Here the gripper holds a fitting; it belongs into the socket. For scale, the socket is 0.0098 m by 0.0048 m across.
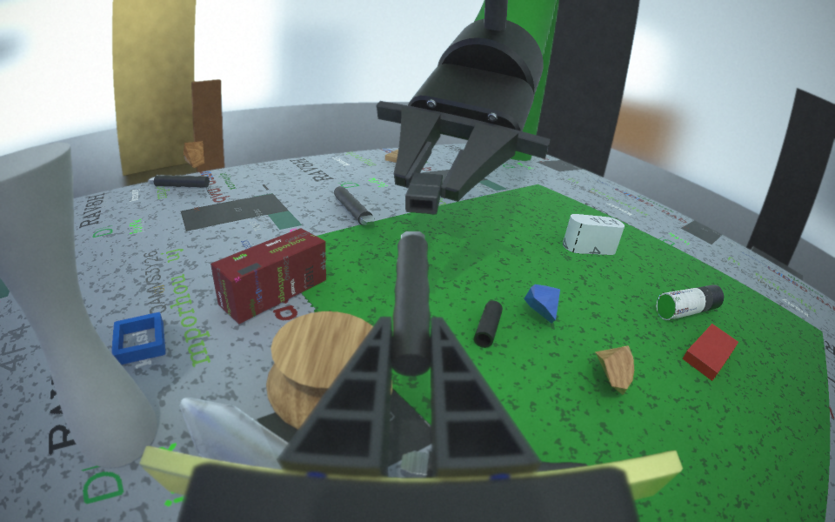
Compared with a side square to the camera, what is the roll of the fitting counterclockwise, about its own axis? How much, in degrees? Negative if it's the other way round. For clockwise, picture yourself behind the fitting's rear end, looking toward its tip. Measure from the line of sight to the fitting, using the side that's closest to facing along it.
1

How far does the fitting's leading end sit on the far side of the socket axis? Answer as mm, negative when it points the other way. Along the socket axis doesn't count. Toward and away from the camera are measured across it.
8.0

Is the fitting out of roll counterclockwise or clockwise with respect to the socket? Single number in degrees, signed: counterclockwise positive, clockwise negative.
0

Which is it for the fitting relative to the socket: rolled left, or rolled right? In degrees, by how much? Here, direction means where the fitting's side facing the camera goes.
0 degrees

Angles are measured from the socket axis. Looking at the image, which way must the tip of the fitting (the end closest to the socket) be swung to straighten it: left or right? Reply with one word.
right
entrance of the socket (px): [421, 204]
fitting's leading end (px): [413, 234]
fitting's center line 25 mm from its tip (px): [412, 271]
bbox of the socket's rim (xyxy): [409, 199, 432, 210]
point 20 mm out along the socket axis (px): [414, 229]
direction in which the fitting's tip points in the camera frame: [0.00, -0.60, 0.80]
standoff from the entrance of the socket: 11.4 mm
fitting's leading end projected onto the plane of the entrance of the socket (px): [417, 220]
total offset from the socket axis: 8.0 mm
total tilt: 8 degrees
